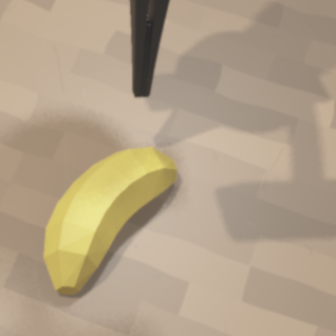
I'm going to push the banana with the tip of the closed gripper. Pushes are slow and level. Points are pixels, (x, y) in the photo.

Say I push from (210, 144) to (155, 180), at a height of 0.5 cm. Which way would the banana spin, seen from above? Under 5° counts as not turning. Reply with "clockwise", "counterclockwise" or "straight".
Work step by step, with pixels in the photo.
In the photo, it goes mostly left.
The center of mass is at (104, 205). Projected to the push's height, it's at (103, 213).
The push's line passes through the center of mass.
Pushing left, through the center of mass, slides it with almost no turn.
Answer: straight
